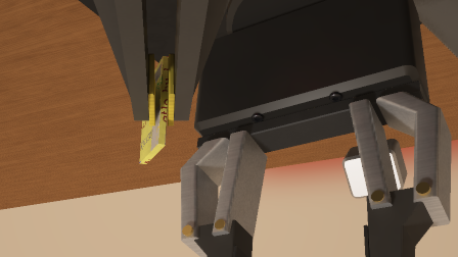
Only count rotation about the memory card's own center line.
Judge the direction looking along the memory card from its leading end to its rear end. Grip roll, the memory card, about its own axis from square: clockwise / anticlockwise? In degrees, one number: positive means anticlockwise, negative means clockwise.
+3.5
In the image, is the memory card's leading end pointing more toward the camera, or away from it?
Away
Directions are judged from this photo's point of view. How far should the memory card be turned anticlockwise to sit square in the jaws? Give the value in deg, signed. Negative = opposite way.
+3.5
